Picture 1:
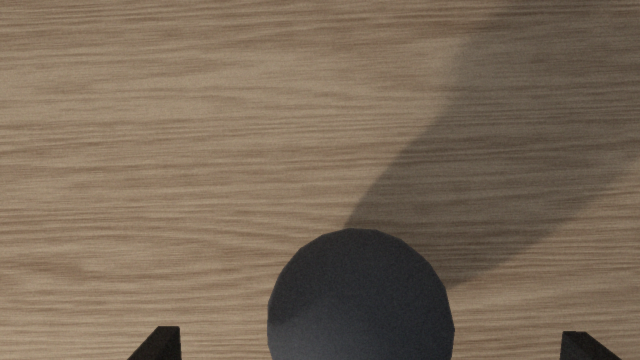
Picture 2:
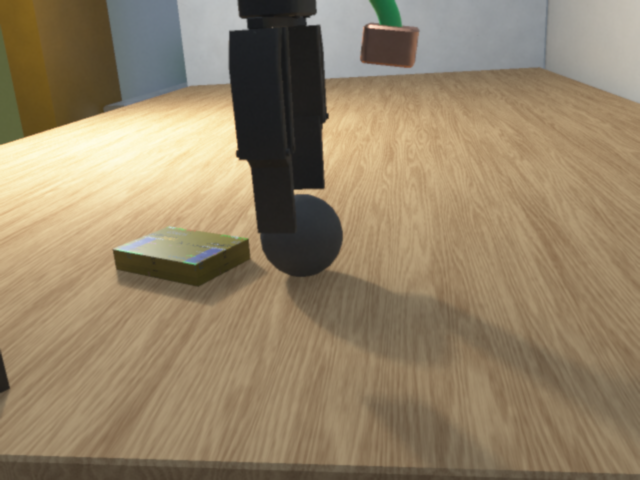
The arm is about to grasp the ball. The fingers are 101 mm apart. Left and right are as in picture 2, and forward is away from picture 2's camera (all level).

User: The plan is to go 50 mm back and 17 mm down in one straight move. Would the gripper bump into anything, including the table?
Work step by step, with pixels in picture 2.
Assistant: Path of the gripper's tip: (295, 207) to (295, 255)
Height above the table: 50 mm to 32 mm
After 25 mm, a finger hits the ball at (303, 208).
Answer: Yes
